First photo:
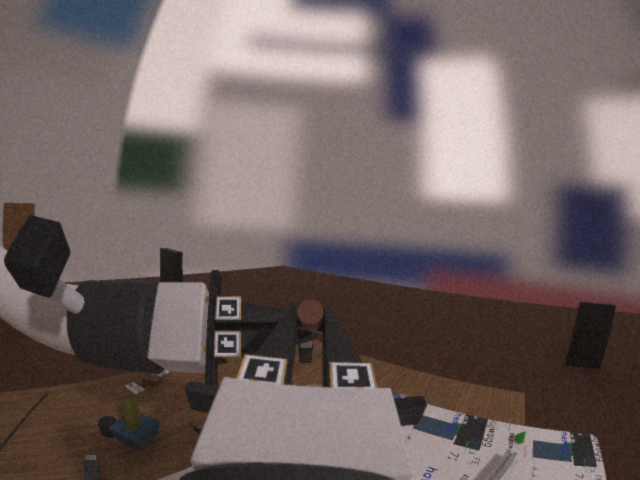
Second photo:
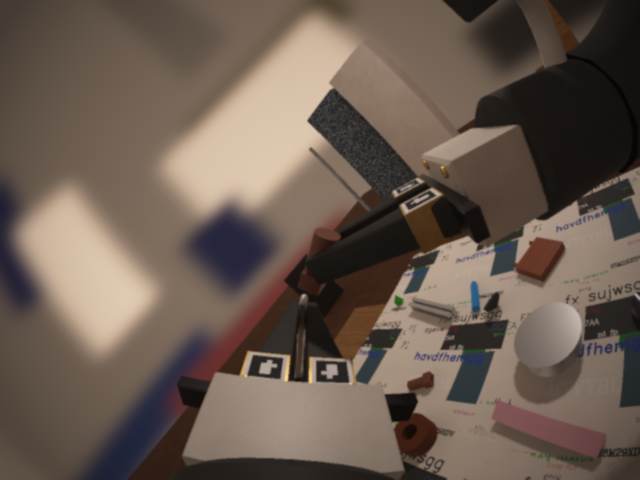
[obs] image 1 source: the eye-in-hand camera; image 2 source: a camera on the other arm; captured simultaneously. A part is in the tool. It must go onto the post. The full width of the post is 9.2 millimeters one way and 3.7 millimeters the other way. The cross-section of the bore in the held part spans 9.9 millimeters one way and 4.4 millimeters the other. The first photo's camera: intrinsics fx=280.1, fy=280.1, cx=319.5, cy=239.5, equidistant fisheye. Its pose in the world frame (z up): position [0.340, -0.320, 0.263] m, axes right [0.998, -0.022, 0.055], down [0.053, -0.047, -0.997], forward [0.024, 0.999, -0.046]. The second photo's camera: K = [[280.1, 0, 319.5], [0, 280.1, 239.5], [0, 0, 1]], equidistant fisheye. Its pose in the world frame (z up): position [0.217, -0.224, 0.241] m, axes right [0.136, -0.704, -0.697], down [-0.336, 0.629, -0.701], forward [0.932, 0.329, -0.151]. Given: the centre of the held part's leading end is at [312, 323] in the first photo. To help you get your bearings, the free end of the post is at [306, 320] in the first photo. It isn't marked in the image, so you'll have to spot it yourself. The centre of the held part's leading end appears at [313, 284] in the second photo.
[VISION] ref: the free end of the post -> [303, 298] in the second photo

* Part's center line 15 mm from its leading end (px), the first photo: [311, 317]
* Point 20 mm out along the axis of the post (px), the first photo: [306, 308]
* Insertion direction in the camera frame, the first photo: [-0.05, 0.61, 0.79]
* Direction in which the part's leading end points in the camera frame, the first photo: [0.01, 0.47, 0.88]
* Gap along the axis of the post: 6.5 mm
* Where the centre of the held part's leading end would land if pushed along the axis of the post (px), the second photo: [312, 295]
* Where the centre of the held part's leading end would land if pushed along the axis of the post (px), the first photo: [312, 326]
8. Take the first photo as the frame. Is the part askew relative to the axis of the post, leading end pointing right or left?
Right
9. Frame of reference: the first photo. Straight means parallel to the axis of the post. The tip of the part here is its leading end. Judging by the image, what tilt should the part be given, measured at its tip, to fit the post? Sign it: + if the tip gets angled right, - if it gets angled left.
-3°
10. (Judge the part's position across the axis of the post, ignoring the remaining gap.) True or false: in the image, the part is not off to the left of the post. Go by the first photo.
True
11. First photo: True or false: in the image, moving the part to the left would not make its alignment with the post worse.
True
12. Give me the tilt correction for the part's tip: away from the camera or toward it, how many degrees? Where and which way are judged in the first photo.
Toward the camera, 10°
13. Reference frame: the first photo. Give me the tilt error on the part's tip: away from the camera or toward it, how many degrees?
Away from the camera, 10°
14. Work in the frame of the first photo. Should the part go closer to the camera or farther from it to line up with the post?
Farther
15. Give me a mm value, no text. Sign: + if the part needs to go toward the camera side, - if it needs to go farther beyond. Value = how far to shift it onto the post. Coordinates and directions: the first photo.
-3.7
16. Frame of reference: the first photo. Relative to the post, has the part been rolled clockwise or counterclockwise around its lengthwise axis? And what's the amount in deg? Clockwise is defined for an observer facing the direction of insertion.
15 deg clockwise
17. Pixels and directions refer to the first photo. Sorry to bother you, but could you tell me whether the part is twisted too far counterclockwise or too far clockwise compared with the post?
Clockwise
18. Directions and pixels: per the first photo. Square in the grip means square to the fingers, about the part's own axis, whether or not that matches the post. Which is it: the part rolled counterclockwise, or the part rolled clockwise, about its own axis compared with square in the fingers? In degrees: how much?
9 deg clockwise
